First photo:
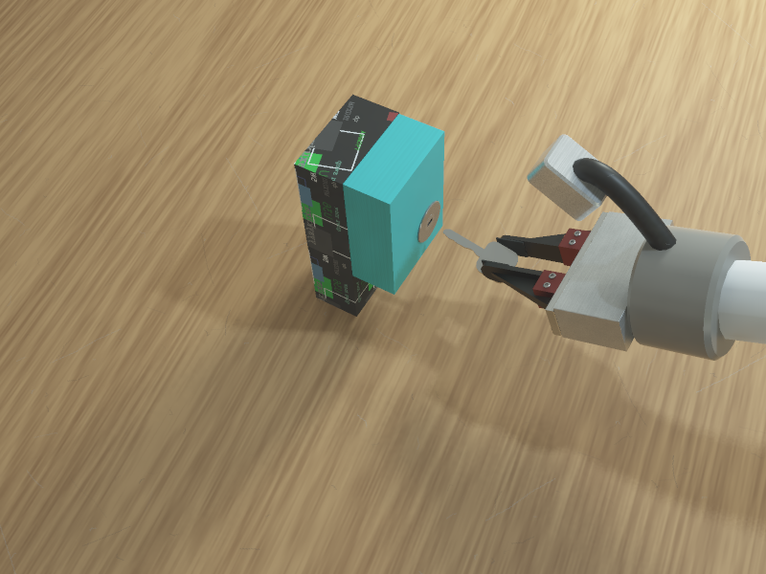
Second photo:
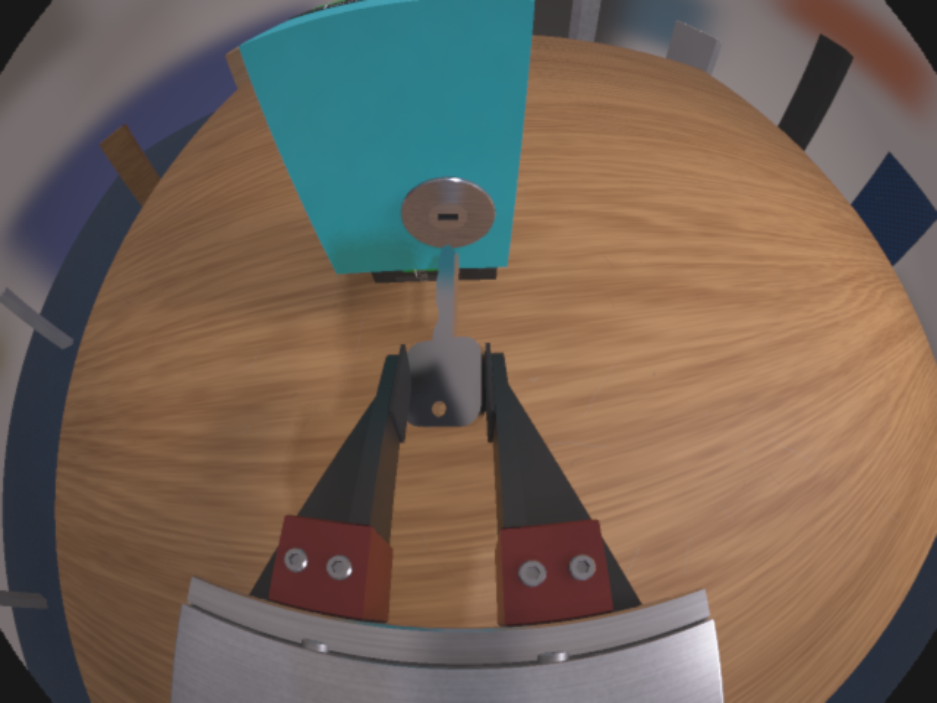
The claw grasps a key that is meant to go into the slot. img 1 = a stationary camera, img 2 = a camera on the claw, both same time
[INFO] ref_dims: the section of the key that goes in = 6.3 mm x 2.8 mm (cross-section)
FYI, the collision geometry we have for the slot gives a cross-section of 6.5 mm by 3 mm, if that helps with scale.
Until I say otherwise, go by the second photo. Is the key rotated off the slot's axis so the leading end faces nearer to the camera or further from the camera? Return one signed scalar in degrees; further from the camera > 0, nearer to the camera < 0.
-10.3
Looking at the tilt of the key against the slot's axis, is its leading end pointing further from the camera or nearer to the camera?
Nearer
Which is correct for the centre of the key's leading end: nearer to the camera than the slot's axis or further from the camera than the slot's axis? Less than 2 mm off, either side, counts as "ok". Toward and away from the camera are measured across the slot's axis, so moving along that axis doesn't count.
Further
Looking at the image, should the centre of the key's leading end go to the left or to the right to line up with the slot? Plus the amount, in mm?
0.4 mm left
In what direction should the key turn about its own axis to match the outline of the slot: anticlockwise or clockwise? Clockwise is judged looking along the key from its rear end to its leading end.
Clockwise
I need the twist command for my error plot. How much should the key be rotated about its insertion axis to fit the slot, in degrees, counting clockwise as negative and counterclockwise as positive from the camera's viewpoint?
-23.8°
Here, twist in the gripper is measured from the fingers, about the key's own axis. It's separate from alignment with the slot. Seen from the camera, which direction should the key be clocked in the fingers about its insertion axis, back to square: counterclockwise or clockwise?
clockwise
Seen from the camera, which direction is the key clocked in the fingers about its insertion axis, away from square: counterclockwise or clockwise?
counterclockwise
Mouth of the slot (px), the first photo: (429, 222)
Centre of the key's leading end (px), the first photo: (443, 231)
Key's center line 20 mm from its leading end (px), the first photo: (468, 245)
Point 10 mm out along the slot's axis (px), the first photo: (442, 227)
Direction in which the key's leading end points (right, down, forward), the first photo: [-0.84, -0.51, 0.18]
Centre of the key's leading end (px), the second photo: (448, 247)
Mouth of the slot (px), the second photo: (447, 217)
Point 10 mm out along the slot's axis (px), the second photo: (447, 238)
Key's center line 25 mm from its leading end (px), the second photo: (445, 323)
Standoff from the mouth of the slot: 10.6 mm
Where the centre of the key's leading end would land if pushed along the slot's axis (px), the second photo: (448, 224)
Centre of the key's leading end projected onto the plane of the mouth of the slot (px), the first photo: (429, 225)
